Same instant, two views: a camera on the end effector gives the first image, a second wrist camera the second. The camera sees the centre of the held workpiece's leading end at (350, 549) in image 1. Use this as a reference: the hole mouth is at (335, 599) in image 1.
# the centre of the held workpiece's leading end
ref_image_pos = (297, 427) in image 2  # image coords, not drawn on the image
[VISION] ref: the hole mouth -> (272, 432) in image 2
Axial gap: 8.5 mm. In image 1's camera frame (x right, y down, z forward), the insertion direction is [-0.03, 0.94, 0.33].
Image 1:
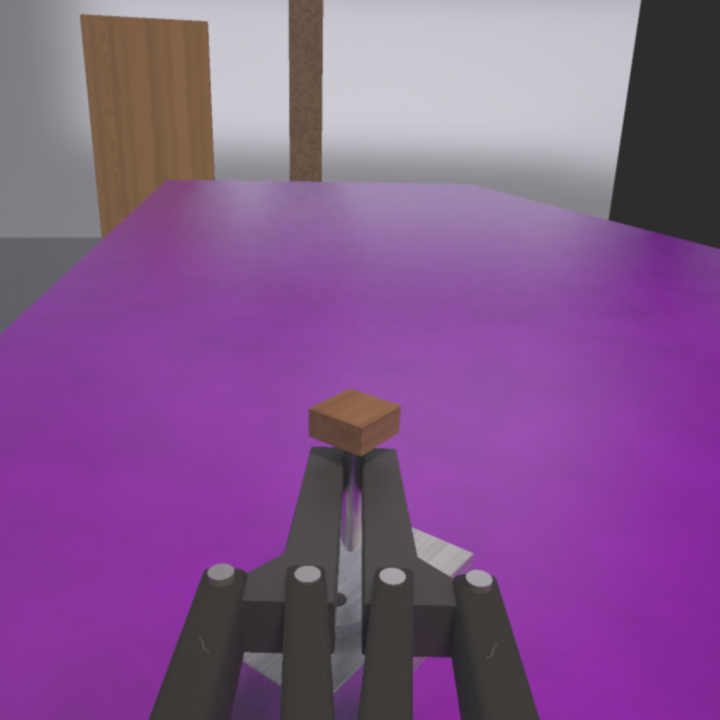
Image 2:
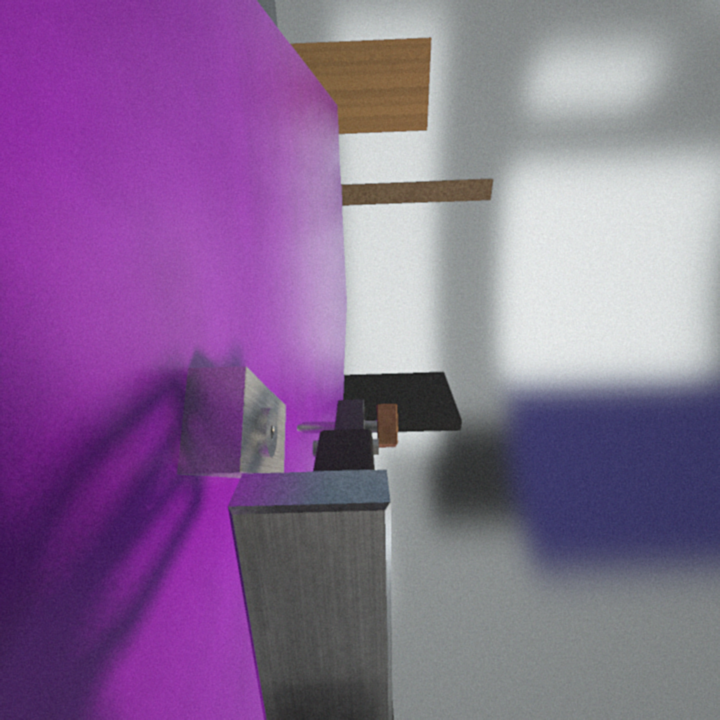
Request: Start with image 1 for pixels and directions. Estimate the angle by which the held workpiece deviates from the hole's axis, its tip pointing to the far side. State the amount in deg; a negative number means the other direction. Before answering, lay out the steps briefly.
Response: Tip at (350, 549)
30 mm back along its center line: (353, 447)
If it were straight, that would be at (353, 446)
The difference has a component of 1.4 px to the near side
At about 1.83 px/mm, that's 1.4 / 1.83 = 0.8 mm
Its tail end leans asin(0.8 / 30) = 2° that way, so its tip points to the far side
Final answer: 2
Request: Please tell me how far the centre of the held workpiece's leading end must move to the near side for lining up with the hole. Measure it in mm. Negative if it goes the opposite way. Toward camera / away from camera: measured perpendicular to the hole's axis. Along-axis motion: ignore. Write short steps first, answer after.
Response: Image 1: tip at (350, 549), hole at (335, 599)
Image 2: tip at (297, 427), hole at (272, 432)
Let g be the gap along the axis, d the offset away from image 1's camera, and s the offset to the right in image 1
s ≈ 3.6 mm
In image 1 it looks 12.4 mm out along the axis: 0.78 g + 0.63 d - 0.01 s = 12.4
In image 2 it looks 10.4 mm out along the axis: 0.98 g + 0.19 d + 0.11 s = 10.4
Solving: g = 8.4 mm, d = 9.3 mm
Final answer: 9.3
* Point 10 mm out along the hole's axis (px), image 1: (336, 565)
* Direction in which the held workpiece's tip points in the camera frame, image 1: [-0.03, 0.93, 0.35]
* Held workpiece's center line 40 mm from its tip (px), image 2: (393, 426)
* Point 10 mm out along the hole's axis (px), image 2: (297, 431)
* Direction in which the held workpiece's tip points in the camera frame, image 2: [-1.00, 0.02, 0.04]
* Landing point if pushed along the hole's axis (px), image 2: (277, 428)
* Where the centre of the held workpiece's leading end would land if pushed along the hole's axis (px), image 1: (349, 576)
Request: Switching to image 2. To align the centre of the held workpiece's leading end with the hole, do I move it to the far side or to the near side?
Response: Near side
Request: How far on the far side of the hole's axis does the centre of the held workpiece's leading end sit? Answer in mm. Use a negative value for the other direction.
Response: 9.8
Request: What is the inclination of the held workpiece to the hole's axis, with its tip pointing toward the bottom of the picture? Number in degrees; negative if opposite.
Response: -1
